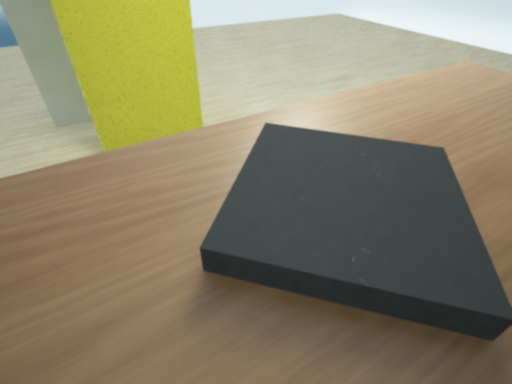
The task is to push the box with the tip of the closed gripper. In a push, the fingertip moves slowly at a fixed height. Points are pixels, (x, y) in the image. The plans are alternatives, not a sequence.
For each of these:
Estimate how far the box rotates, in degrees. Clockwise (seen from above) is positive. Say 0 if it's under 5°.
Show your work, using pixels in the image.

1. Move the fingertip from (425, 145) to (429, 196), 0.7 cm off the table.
Center of mass: (344, 198)
Looking along the push, its line passes 7.4 cm left of the center of mass.
Pushing on the left turns it clockwise.
Answer: 21

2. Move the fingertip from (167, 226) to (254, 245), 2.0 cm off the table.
Center of mass: (344, 198)
Looking along the push, its line passes 8.0 cm right of the center of mass.
Pushing on the right turns it counterclockwise.
Answer: -11

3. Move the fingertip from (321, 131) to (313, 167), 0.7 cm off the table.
Center of mass: (344, 198)
Looking along the push, its line passes 3.2 cm right of the center of mass.
Pushing on the right turns it counterclockwise.
Answer: -9

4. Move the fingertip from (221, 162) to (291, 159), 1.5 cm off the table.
Center of mass: (344, 198)
Looking along the push, its line passes 6.3 cm left of the center of mass.
Pushing on the left turns it clockwise.
Answer: 15

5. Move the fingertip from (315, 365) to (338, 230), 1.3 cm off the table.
Center of mass: (344, 198)
The line of the push goes through the center of mass.
That leaves almost no lever to turn it.
Answer: 0

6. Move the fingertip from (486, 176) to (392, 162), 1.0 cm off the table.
Center of mass: (344, 198)
Looking along the push, its line passes 7.9 cm right of the center of mass.
Pushing on the right turns it counterclockwise.
Answer: -16

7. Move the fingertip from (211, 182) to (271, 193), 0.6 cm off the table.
Center of mass: (344, 198)
Looking along the push, its line passes 0.3 cm right of the center of mass.
That leaves almost no lever to turn it.
Answer: 0

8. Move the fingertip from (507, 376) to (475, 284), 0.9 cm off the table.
Center of mass: (344, 198)
Looking along the push, its line passes 9.2 cm right of the center of mass.
Pushing on the right turns it counterclockwise.
Answer: -12
